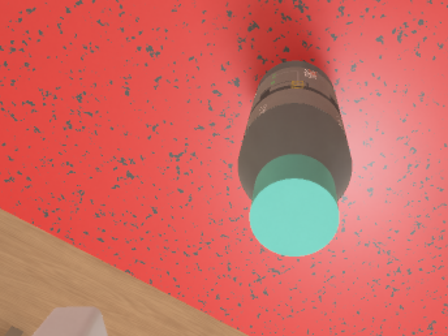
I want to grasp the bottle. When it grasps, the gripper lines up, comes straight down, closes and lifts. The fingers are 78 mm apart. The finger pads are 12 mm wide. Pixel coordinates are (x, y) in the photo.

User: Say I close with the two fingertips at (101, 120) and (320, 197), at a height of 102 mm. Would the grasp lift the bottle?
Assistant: No
